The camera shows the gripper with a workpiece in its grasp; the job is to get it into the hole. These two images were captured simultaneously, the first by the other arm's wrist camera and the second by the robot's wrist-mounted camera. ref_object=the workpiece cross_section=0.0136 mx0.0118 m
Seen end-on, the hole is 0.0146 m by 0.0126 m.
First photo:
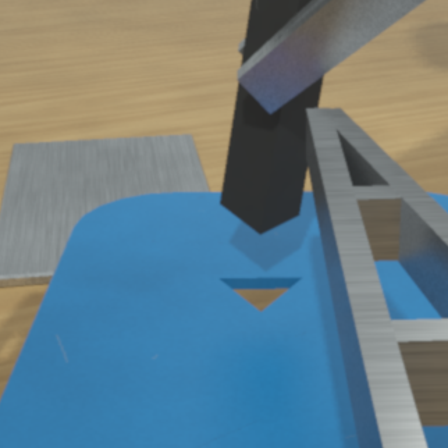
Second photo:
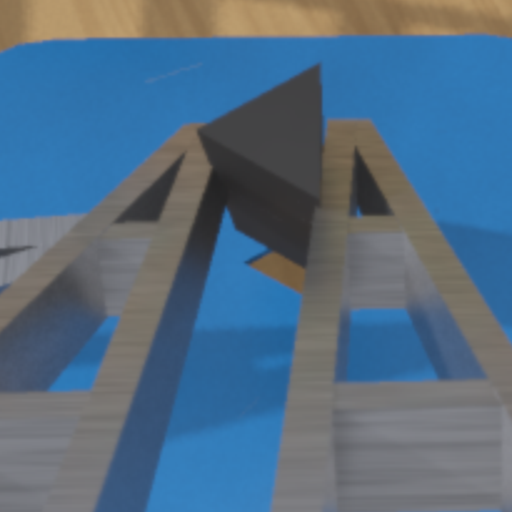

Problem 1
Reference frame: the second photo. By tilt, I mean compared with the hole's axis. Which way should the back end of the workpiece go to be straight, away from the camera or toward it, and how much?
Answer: Away from the camera, 9 degrees.
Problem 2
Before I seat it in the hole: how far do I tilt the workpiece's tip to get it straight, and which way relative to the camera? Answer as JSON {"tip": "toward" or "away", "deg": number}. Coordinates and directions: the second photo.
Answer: {"tip": "toward", "deg": 9}
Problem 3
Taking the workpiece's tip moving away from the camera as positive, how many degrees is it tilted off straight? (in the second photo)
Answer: 9°
